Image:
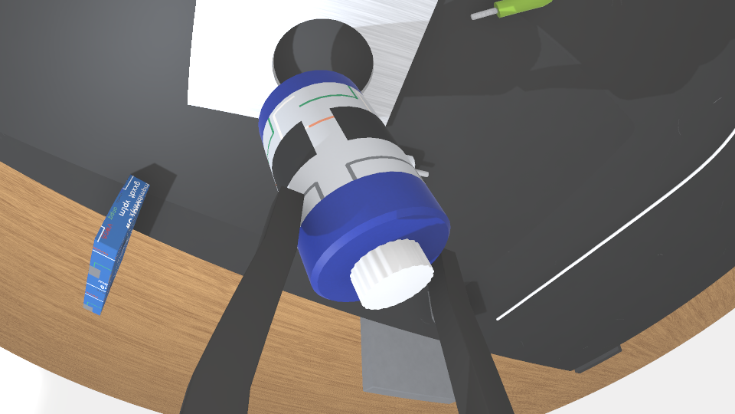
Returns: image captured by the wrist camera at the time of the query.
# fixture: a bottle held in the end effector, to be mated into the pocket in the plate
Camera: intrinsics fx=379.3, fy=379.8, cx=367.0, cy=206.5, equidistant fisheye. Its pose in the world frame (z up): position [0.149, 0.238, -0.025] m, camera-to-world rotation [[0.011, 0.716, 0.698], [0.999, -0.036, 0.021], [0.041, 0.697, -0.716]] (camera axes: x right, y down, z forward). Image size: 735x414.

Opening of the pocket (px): (322, 66)
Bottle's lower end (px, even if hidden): (310, 116)
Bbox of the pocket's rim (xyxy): [272, 19, 373, 110]
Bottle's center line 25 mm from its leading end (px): (324, 143)
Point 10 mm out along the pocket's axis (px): (321, 73)
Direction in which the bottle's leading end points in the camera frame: [-0.38, -0.72, 0.57]
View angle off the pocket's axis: 23 degrees
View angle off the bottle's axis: 39 degrees
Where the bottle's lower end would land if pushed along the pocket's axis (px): (315, 87)
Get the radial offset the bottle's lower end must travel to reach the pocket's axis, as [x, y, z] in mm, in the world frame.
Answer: [-14.0, 5.4, 0.0]
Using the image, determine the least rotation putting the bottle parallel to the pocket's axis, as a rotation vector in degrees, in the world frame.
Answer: [20, -7, 0]
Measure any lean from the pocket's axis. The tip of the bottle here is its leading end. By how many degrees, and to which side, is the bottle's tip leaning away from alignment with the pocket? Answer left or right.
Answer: 21 degrees, left
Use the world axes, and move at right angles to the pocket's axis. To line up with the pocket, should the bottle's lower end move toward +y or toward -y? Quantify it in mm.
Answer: 5 mm +y
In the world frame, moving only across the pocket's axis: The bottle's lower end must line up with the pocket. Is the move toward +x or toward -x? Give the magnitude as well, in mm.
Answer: 14 mm -x
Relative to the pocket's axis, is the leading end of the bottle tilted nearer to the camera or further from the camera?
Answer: Nearer
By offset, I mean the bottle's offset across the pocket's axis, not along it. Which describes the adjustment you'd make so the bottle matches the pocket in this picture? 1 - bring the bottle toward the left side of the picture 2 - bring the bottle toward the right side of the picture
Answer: 2
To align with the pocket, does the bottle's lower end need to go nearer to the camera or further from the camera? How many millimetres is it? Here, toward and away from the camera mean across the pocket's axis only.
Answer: 15 mm nearer
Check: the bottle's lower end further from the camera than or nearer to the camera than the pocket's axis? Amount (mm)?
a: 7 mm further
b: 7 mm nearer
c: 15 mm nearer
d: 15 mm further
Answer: d
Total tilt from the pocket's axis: 21 degrees
